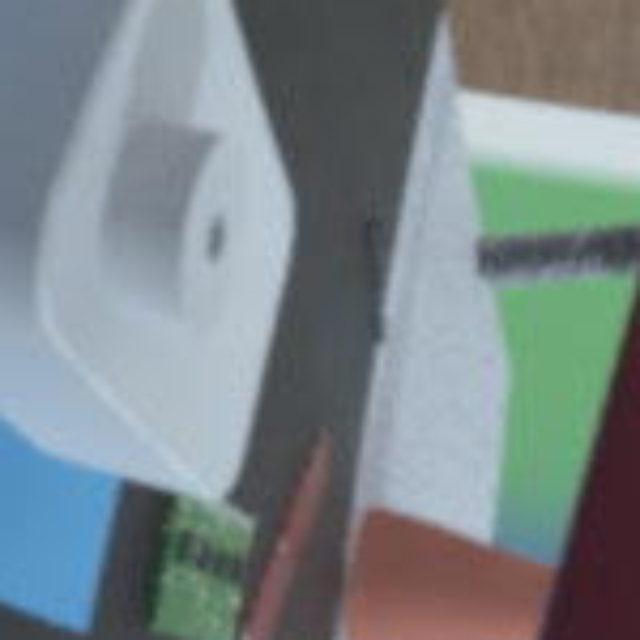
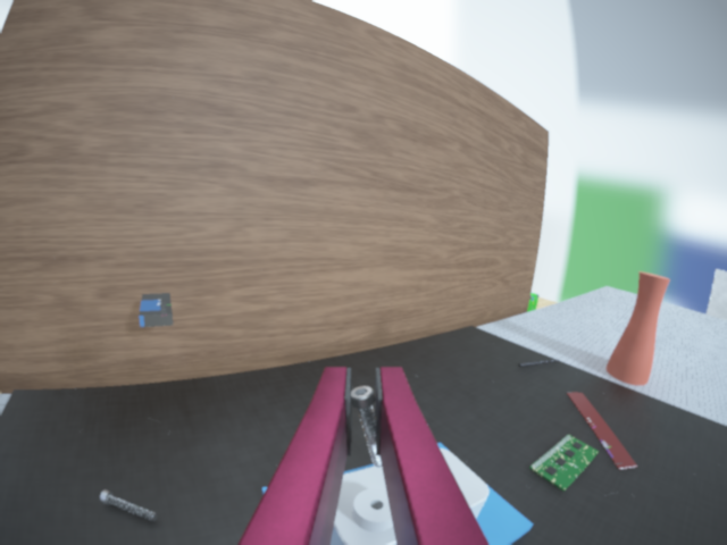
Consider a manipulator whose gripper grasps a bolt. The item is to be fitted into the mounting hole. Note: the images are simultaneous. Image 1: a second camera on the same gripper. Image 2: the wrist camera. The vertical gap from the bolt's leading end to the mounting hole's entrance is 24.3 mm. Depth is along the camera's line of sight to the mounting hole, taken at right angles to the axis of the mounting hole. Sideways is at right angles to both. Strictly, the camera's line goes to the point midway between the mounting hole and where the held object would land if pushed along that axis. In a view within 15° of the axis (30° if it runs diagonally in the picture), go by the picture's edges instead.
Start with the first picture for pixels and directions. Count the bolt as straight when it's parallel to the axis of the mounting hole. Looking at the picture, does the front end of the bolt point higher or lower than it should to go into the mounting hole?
lower
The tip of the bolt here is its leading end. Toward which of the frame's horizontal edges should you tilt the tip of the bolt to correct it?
Toward the top edge
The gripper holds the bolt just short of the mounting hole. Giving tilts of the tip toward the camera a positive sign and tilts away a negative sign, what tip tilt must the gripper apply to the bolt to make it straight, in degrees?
+12°
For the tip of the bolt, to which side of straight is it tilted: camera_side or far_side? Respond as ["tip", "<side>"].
["tip", "far_side"]
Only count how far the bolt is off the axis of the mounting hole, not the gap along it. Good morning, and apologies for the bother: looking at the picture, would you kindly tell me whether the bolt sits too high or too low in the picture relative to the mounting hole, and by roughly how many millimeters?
Too high, by 2.3 mm
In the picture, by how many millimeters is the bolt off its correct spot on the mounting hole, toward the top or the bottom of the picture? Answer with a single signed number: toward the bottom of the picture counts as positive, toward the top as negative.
-2.3 mm
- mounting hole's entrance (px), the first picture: (217, 235)
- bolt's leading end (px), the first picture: (481, 262)
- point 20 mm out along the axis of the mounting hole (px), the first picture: (431, 279)
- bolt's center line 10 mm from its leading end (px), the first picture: (592, 252)
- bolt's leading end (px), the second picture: (379, 462)
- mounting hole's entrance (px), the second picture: (376, 504)
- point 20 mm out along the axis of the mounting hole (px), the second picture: (383, 473)
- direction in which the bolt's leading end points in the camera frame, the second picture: [0.21, 0.96, 0.18]
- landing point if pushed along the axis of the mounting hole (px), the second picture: (372, 502)
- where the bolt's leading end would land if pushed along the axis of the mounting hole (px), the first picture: (220, 210)
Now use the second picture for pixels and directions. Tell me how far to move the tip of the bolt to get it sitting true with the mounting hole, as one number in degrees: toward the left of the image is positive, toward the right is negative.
17°
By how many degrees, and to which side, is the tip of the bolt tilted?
17° to the right
